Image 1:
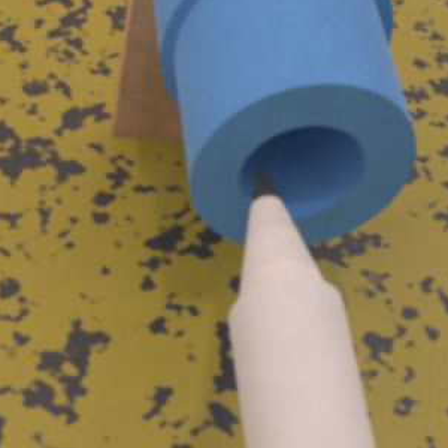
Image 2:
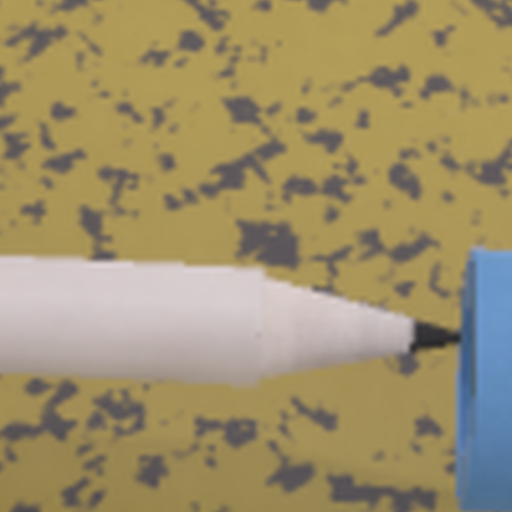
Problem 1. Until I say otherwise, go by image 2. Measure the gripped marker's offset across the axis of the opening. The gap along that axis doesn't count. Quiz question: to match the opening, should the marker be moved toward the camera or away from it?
Toward it

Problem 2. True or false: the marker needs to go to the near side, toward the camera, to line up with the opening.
True

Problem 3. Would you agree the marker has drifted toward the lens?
No

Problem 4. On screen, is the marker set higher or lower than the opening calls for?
higher

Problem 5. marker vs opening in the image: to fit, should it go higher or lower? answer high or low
low

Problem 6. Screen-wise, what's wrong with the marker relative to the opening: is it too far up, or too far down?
It's too far up on the screen.
